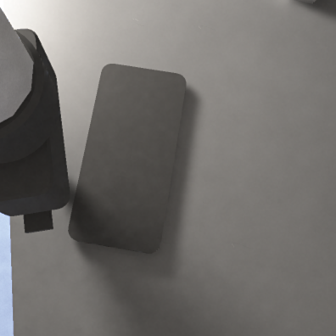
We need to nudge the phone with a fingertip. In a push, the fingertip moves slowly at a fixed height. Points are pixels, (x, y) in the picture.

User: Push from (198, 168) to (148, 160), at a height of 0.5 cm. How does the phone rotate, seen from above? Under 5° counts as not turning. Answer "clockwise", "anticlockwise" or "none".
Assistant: none
